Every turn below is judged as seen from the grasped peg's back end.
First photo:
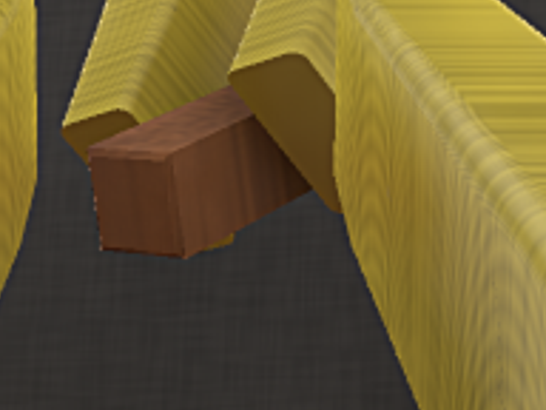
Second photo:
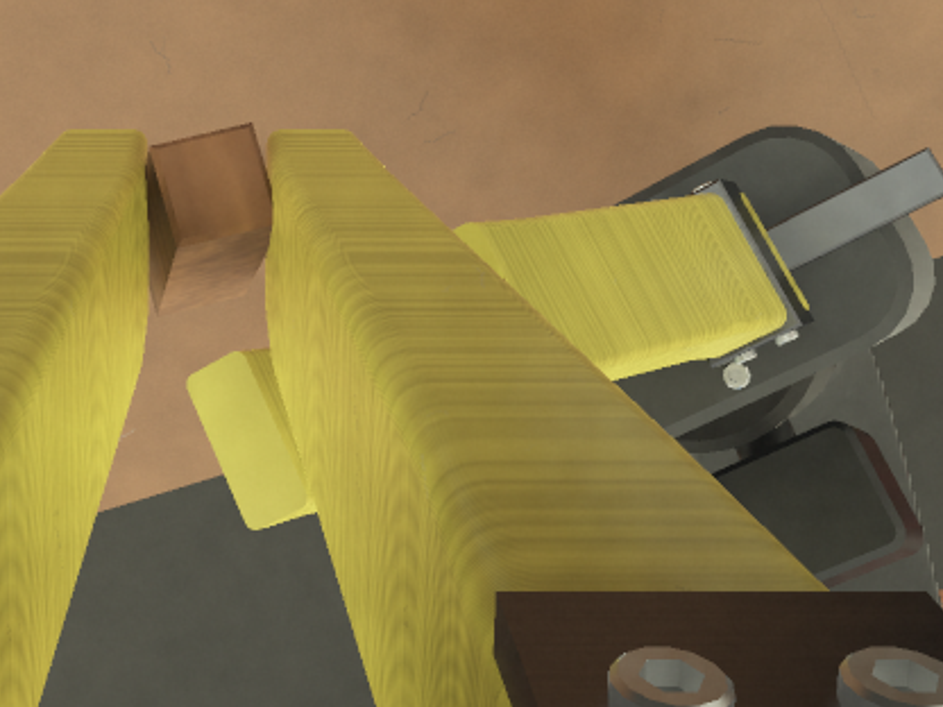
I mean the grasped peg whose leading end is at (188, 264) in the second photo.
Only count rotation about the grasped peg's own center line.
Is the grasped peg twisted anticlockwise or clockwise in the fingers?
anticlockwise
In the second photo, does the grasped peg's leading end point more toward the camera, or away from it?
away
